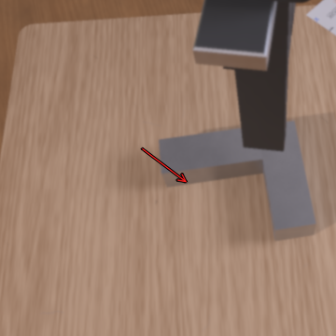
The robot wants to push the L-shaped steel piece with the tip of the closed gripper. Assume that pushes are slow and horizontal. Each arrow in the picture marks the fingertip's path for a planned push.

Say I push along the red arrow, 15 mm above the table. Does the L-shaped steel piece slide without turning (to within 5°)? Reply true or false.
false

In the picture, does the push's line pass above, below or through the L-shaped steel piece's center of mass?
Below it

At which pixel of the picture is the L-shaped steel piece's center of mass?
(250, 168)

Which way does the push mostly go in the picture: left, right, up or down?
right

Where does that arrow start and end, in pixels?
From (142, 148) to (185, 181)
